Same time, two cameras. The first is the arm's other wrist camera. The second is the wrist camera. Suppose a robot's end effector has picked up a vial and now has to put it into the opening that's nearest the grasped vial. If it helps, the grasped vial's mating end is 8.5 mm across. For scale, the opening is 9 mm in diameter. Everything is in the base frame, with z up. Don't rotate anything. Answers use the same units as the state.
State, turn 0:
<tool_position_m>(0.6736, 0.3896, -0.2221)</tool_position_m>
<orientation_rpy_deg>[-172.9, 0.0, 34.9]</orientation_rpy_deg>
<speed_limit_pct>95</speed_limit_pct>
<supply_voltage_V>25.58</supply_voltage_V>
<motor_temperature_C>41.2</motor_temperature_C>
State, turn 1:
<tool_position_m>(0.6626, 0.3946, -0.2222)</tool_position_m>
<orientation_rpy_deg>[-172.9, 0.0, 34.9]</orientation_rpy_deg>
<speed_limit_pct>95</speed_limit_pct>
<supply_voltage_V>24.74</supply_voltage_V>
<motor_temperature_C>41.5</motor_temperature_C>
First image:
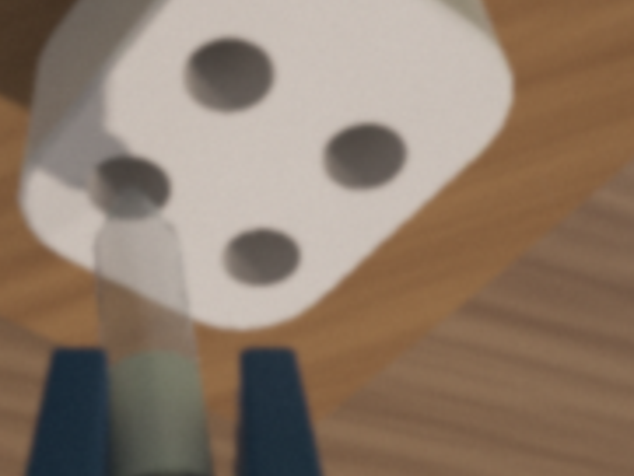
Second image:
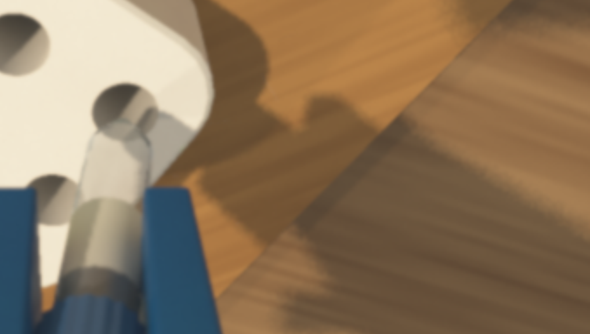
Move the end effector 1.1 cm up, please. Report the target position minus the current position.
(0.0000, 0.0000, 0.0110)
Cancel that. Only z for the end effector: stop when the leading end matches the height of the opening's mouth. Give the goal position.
(0.6626, 0.3946, -0.2241)
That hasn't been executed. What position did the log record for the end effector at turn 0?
(0.6736, 0.3896, -0.2221)
